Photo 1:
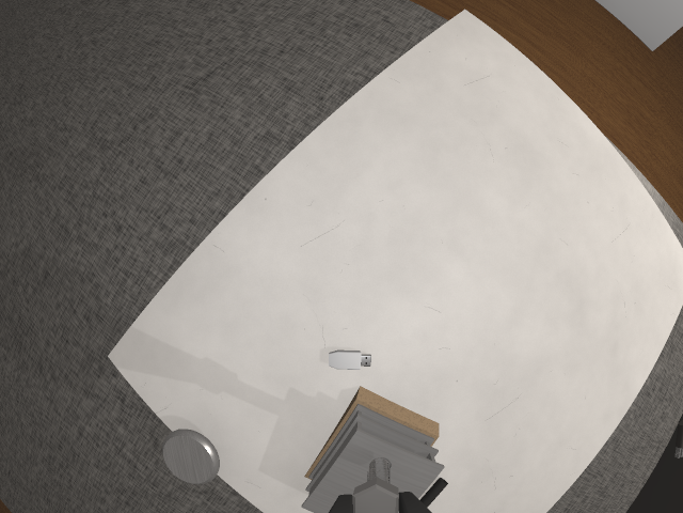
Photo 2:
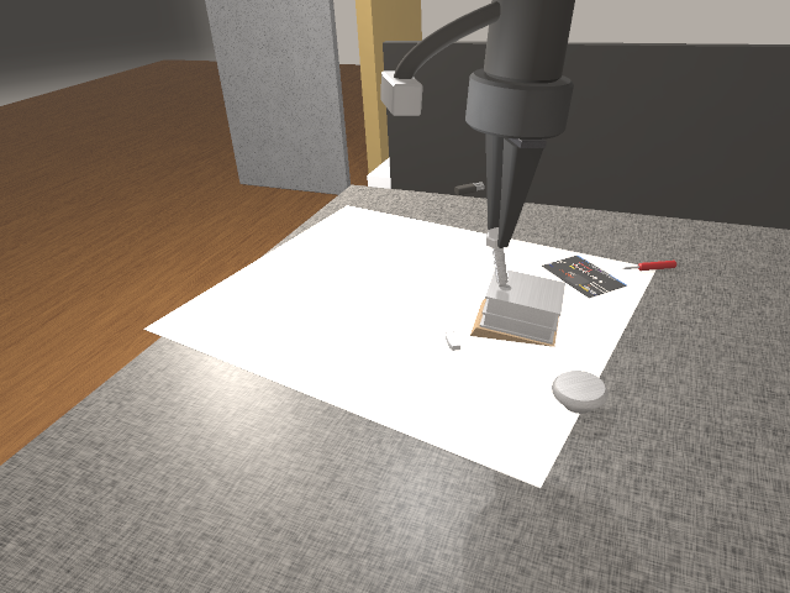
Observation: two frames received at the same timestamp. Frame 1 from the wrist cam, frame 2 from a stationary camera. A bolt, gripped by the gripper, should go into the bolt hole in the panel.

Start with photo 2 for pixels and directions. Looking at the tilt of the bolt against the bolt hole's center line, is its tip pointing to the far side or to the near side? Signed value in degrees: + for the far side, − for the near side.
12.3

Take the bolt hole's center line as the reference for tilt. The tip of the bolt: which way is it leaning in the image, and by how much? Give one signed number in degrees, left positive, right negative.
-14.2°

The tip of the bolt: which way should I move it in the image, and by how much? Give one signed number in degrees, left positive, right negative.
14.2°

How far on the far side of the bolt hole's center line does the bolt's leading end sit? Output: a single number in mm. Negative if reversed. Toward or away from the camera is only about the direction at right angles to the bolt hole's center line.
-3.2

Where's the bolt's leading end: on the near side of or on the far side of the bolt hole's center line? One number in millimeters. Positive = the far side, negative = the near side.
-3.2

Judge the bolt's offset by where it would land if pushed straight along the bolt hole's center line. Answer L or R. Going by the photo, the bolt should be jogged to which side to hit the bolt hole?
R
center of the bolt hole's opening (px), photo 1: (380, 465)
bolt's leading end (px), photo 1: (379, 466)
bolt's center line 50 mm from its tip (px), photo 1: (376, 499)
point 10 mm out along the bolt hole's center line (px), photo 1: (381, 475)
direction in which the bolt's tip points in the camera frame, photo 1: [0.14, 0.29, 0.95]
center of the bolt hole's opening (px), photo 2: (505, 287)
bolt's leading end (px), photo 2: (502, 281)
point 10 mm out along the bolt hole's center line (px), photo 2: (507, 278)
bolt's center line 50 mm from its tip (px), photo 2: (497, 241)
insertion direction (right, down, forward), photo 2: [-0.09, 0.83, 0.55]
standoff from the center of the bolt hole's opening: 8.1 mm
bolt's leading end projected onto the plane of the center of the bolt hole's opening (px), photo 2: (500, 288)
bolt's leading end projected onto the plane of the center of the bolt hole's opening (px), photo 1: (378, 459)
